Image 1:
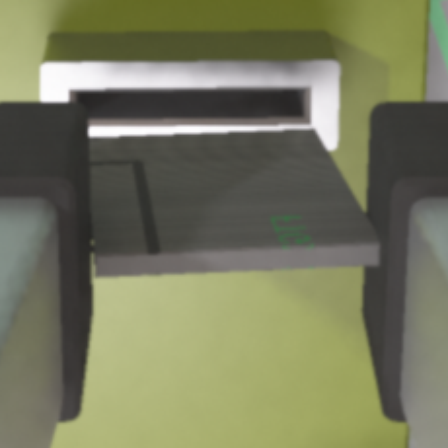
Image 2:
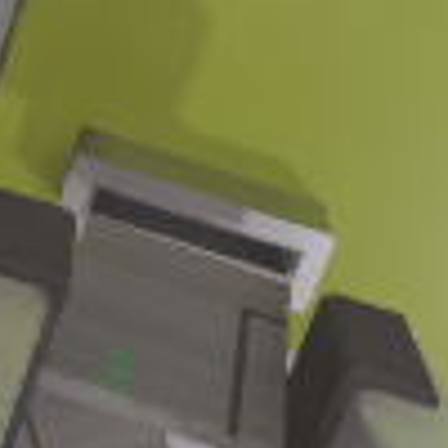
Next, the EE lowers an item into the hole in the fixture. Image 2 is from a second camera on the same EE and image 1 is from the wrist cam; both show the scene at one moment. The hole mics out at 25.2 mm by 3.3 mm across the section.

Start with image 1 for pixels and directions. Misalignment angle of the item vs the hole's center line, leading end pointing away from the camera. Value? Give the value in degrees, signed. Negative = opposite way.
5
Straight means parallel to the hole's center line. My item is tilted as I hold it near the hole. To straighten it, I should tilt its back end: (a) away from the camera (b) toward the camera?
a
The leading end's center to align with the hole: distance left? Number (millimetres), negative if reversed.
0.8
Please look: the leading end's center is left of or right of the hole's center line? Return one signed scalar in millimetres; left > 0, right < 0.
-0.8
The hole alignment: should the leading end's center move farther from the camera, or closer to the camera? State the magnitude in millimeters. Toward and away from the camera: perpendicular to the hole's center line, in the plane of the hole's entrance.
Closer, 0.6 mm
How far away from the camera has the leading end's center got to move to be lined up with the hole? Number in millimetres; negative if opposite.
-0.6
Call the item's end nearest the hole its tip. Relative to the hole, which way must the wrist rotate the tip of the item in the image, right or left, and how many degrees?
Right, 5 degrees
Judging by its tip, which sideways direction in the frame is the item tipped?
Left
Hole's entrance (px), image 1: [190, 107]
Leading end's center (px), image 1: [200, 141]
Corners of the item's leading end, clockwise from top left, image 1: [84, 135], [314, 127], [314, 146], [85, 154]
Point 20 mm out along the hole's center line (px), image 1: [194, 184]
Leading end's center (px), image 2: [187, 256]
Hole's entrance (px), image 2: [192, 234]
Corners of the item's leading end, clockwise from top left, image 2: [90, 212], [290, 284], [284, 299], [84, 228]
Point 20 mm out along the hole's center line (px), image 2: [194, 311]
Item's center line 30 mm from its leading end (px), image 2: [157, 406]
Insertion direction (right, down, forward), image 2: [0.03, -0.33, 0.94]
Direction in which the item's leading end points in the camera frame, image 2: [0.13, -0.38, 0.92]
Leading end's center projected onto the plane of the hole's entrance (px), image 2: [187, 228]
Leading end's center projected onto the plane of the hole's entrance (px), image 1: [198, 112]
